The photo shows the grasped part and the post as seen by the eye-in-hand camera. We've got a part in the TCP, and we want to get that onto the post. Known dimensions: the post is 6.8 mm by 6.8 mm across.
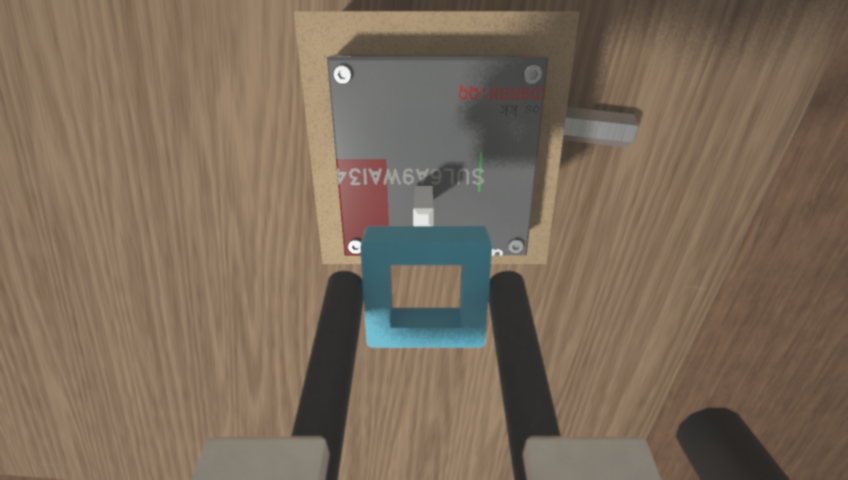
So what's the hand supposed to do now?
It's lined up and straight, so guide it straight on.
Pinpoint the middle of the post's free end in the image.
(423, 219)
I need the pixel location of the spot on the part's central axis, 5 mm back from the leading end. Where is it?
(426, 289)
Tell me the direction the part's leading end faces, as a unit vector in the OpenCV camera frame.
[0.00, -0.44, 0.90]
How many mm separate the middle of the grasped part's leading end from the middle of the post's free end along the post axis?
43 mm
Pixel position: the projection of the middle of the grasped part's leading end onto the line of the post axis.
(422, 286)
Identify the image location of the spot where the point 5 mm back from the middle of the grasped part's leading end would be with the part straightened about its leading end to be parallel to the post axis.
(426, 289)
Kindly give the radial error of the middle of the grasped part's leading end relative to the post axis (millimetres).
2
